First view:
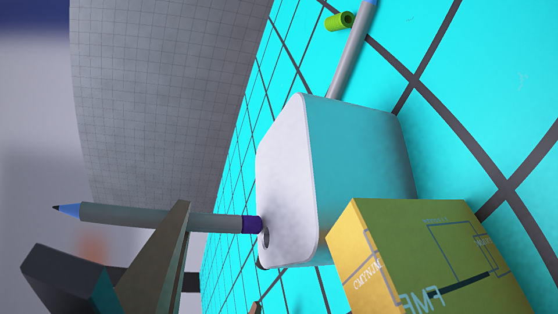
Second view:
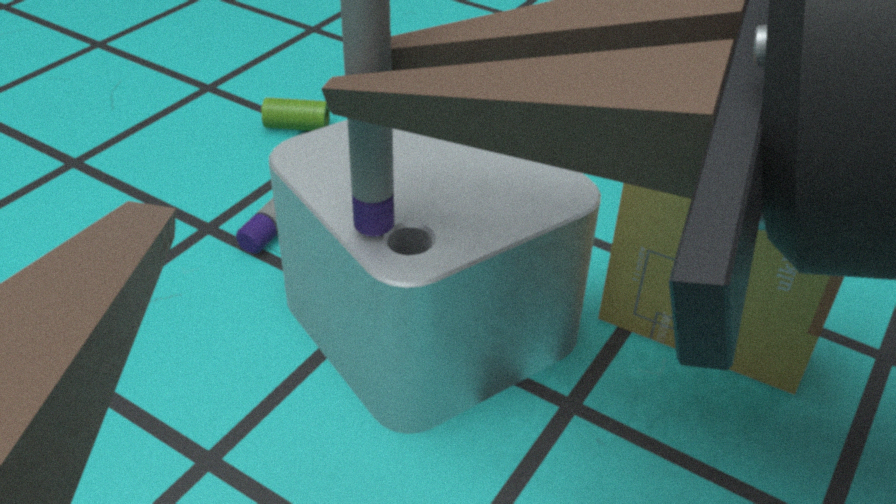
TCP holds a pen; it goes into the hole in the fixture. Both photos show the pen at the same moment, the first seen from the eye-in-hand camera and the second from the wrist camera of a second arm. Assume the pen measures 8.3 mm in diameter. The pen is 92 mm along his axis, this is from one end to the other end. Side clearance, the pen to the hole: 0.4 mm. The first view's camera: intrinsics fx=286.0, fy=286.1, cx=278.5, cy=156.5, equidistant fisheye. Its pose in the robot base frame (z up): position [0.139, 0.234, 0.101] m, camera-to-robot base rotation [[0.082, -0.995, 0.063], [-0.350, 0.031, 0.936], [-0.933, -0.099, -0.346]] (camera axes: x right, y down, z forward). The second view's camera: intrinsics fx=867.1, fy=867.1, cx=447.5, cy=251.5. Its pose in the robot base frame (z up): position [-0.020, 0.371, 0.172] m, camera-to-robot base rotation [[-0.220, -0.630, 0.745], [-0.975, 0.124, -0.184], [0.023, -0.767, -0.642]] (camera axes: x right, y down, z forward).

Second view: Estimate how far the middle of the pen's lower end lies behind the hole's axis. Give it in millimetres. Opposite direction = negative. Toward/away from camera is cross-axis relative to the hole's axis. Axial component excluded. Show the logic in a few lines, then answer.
The second view: leading end at [374, 226], hole at [409, 238]
The first view: leading end at [260, 224], hole at [265, 237]
Let g be the gap along the axis, d the offset away from the second view's camera, and s the offset to the right in the second view
s ≈ -7.1 mm
In the second view it looks 2.4 mm out along the axis: 0.78 g + 0.63 d + 0.02 s = 2.4
In the first view it looks -5.6 mm across the axis (down is positive): -0.92 d + 0.38 s = -5.6
Solving: g = 0.7 mm, d = 3.2 mm
Answer: +3.2
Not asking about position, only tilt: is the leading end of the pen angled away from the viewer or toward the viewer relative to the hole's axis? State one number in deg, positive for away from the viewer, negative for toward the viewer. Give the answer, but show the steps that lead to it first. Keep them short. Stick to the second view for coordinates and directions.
If it were straight, the pen would be seen about 52° from end-on
It's seen about 52° from end-on
Its rear end leans 52 - 52 = 0°
Answer: 0
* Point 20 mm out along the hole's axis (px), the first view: [218, 236]
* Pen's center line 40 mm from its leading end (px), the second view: [366, 45]
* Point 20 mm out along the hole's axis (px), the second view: [409, 154]
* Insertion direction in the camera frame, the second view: [-0.02, 0.77, 0.64]
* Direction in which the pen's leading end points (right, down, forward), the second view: [-0.02, 0.77, 0.64]
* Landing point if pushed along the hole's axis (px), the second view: [374, 229]
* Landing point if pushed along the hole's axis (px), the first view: [261, 224]
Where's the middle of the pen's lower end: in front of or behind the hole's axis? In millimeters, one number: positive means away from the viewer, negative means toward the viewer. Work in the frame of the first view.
+5.5
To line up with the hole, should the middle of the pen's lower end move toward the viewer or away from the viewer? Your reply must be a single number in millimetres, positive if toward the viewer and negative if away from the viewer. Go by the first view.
+5.5
